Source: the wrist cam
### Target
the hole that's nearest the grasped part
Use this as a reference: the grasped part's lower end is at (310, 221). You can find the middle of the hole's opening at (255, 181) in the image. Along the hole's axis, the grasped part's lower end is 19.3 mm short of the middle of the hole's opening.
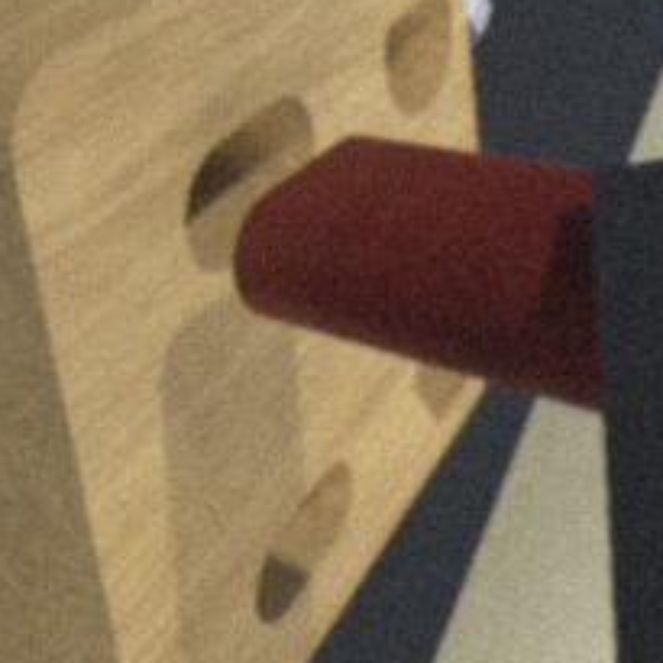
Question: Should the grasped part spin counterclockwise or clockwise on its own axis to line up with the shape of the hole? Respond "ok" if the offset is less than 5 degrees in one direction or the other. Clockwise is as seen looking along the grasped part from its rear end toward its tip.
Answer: ok
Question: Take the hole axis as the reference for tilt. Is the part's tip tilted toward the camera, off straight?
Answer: No.
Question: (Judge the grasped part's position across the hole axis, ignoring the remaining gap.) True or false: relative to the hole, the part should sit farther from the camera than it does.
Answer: True
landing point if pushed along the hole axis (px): (207, 201)
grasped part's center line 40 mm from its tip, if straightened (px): (560, 267)
